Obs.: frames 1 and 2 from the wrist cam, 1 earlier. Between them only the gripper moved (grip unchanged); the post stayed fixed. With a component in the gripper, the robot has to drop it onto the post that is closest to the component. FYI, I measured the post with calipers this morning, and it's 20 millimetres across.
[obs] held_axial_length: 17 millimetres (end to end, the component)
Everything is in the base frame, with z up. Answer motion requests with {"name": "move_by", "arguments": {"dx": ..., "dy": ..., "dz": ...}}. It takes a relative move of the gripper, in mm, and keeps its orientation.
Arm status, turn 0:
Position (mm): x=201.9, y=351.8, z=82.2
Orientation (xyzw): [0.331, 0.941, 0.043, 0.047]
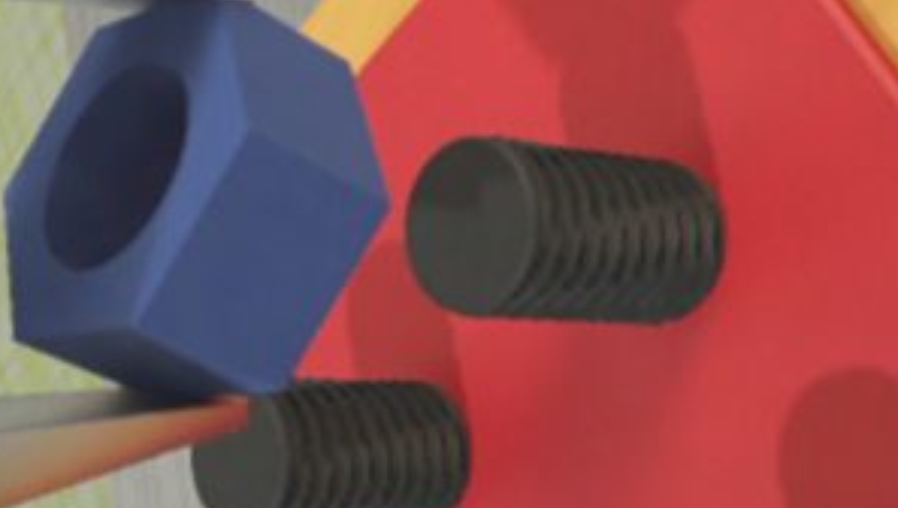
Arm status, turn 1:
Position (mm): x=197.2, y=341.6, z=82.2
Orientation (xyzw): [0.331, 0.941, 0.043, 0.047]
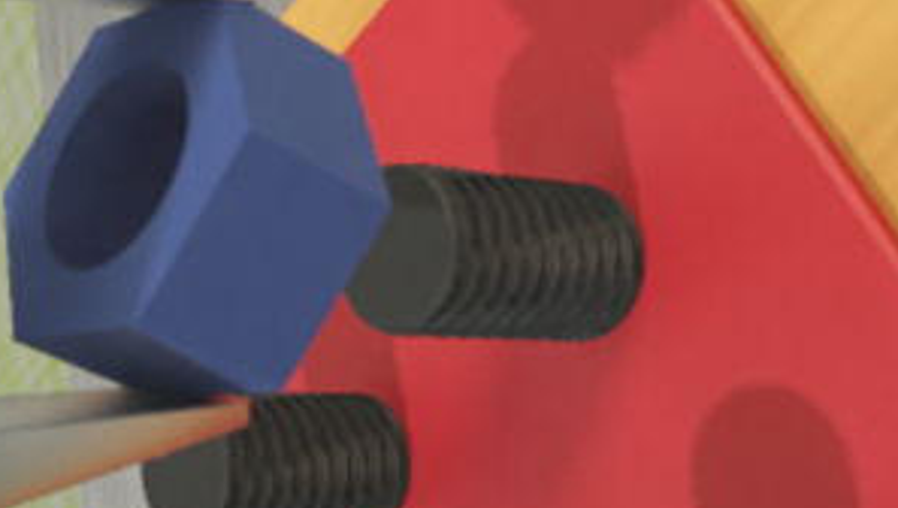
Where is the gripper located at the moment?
x=197.2, y=341.6, z=82.2
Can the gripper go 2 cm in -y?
{"name": "move_by", "arguments": {"dx": 0.0, "dy": -20.0, "dz": 0.0}}
